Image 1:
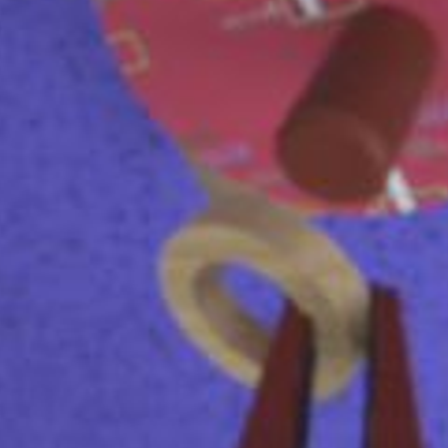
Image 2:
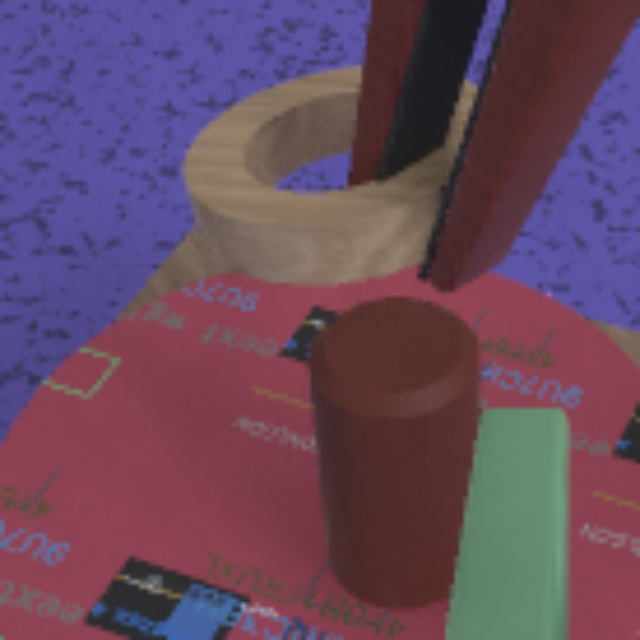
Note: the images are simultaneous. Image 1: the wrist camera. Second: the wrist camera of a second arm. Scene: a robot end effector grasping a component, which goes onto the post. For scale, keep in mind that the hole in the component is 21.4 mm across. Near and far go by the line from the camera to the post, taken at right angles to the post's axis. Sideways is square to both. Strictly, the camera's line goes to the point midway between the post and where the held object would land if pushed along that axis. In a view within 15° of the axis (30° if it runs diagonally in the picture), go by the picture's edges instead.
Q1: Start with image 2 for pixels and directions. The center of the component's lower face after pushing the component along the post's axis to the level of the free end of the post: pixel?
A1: (364, 361)

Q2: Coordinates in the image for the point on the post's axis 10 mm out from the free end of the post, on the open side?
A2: (390, 282)

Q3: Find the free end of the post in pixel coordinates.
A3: (393, 344)

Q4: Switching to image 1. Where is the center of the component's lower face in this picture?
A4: (278, 285)

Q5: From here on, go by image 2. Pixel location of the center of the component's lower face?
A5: (353, 198)

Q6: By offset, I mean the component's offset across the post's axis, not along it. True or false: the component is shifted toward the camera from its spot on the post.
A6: True

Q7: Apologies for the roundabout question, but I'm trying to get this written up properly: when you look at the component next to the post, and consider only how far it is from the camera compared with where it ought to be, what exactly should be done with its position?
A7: Move it farther from the camera

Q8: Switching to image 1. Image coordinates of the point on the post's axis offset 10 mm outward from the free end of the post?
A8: (308, 202)

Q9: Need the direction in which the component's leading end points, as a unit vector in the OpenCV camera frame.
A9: [0.42, -0.63, 0.66]

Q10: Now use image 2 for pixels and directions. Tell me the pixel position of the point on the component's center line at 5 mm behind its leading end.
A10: (344, 160)

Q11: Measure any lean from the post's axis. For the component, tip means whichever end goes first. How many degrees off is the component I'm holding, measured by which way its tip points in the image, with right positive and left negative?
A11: 7.3°

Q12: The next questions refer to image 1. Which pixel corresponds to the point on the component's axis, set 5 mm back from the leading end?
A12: (260, 306)

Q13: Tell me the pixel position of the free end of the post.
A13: (328, 165)

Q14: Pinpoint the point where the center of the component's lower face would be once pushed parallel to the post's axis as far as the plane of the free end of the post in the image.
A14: (328, 185)

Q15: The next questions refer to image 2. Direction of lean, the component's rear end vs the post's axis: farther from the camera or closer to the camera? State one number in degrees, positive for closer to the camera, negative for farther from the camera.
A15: -9.0

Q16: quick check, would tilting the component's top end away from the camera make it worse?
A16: yes
